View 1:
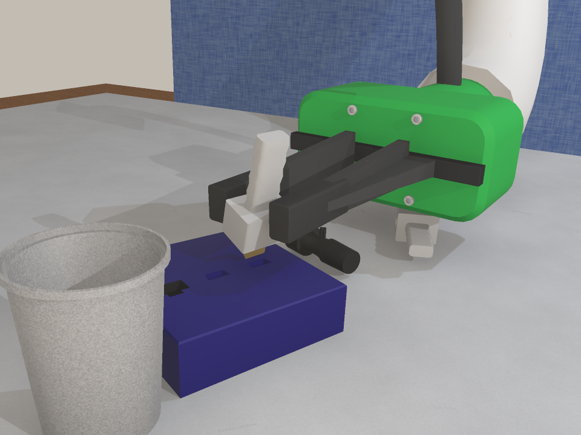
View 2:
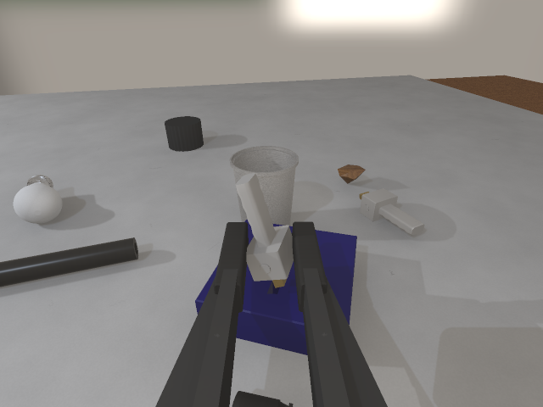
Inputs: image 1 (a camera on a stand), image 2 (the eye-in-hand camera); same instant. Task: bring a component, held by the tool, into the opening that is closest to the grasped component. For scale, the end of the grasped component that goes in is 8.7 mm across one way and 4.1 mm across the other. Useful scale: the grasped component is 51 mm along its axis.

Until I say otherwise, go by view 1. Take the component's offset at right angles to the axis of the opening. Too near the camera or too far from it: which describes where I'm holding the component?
Too far from it.
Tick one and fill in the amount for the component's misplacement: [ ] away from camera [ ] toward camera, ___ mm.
Away from camera, 1.9 mm
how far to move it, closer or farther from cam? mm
closer, 1.9 mm
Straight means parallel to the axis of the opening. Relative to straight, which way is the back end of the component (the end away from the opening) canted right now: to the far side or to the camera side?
Camera side
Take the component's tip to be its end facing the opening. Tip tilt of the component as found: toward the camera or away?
As found, the tip is tilted 16° away from the camera.
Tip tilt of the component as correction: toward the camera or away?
As correction, the tip should be tilted 16° toward the camera.
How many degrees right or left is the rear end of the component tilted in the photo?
7° right.
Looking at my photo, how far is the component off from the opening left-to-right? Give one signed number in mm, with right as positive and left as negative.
-2.7 mm
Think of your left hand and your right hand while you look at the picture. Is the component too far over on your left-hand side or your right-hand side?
It's too far over on the left-hand side.
